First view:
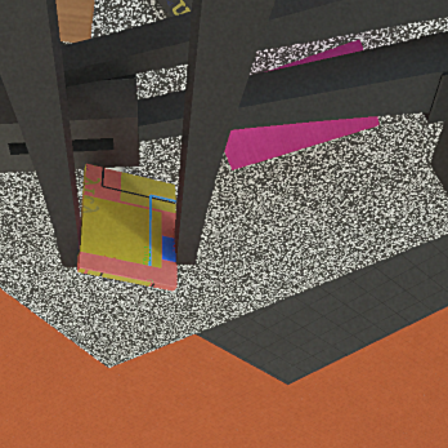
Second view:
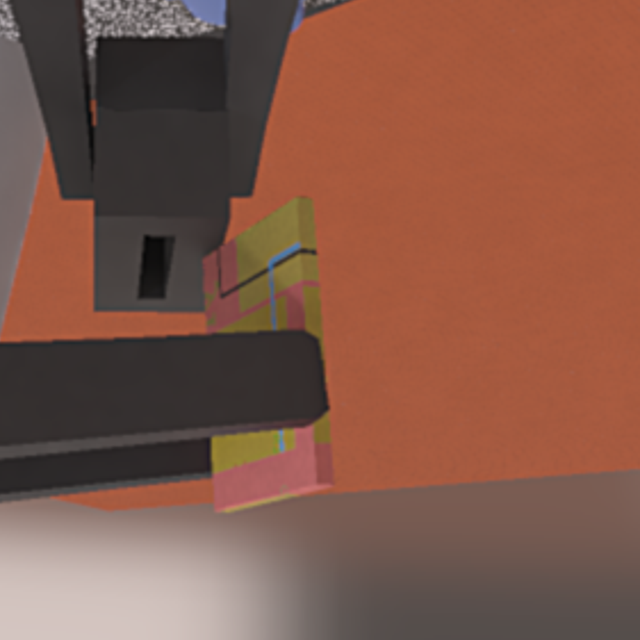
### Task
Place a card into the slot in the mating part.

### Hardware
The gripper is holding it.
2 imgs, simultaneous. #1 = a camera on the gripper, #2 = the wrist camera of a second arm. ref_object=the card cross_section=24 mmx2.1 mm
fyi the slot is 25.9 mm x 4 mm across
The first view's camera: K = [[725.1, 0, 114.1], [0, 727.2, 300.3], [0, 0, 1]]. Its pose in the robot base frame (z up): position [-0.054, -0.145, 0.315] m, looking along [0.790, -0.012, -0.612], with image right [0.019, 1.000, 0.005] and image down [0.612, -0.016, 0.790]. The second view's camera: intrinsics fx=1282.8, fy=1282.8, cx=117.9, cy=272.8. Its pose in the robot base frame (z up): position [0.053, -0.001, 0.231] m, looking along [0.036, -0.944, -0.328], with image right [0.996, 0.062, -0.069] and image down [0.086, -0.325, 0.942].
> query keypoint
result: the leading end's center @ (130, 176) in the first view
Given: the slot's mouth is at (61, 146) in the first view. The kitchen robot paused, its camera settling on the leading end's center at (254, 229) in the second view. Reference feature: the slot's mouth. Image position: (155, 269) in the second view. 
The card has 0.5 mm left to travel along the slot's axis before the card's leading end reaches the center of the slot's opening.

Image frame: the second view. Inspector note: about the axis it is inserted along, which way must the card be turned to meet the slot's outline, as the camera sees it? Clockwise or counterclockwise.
counterclockwise

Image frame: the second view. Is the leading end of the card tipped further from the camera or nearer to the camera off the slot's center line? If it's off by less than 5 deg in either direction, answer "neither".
neither

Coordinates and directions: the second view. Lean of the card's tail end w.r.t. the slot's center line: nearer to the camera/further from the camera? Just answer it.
Further

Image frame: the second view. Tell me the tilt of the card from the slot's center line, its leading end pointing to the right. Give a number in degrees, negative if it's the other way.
-2

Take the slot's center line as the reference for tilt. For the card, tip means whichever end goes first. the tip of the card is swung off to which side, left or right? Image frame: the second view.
left

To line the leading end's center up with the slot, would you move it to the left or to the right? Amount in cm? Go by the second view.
Left, 1.24 cm

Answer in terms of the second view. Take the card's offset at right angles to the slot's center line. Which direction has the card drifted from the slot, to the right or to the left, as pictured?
It has drifted to the right.

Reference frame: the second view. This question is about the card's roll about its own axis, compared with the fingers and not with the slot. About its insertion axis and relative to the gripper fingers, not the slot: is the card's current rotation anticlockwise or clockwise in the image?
clockwise

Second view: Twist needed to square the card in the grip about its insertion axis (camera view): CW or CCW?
CCW

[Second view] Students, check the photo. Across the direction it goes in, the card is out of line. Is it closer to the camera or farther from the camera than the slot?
Closer

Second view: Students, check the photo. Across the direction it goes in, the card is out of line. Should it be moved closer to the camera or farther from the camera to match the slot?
Farther

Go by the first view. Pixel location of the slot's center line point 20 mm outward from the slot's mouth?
(58, 208)

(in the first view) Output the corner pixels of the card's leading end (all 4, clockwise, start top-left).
(86, 163), (175, 184), (172, 189), (84, 168)

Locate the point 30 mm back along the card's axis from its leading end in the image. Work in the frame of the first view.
(127, 272)

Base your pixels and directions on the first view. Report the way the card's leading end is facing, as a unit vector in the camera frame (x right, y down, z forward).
[0.03, -0.85, 0.53]

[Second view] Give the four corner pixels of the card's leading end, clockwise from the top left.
(202, 257), (296, 195), (312, 197), (217, 259)

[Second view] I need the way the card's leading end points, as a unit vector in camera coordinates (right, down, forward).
[-0.03, -0.96, 0.29]

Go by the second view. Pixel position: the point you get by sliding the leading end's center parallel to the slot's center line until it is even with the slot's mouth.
(254, 225)

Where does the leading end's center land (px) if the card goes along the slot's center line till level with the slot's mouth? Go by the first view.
(130, 175)

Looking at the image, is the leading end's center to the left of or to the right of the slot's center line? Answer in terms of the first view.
Right
